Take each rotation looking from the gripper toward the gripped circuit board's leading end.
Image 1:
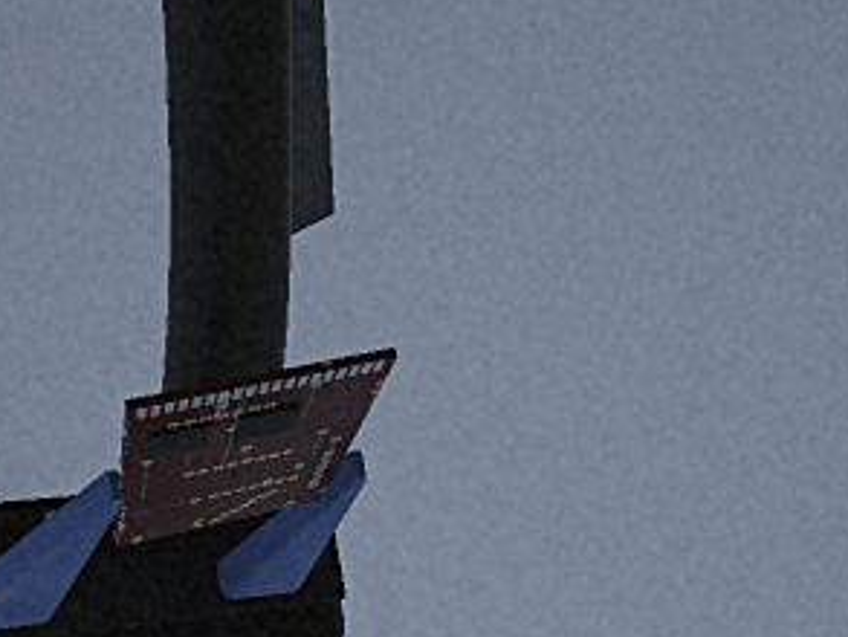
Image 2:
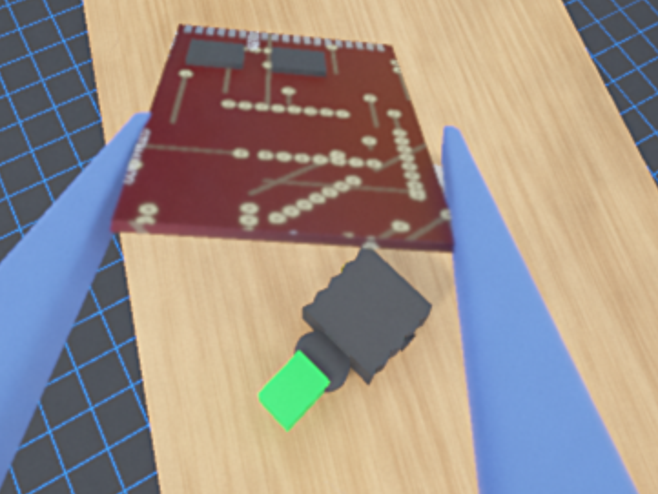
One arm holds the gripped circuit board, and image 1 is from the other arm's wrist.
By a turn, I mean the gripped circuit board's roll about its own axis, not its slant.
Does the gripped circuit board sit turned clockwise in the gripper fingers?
Yes
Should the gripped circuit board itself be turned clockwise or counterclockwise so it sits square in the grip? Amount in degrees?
6 deg counterclockwise
